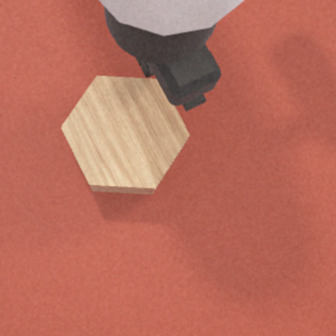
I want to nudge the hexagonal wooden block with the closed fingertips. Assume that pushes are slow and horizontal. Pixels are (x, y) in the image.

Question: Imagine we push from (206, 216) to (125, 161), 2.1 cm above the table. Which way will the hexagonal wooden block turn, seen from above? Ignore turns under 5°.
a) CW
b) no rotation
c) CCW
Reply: a

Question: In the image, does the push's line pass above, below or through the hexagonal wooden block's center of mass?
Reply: Below it

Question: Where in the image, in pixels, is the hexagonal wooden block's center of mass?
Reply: (125, 137)

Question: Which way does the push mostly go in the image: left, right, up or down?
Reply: left
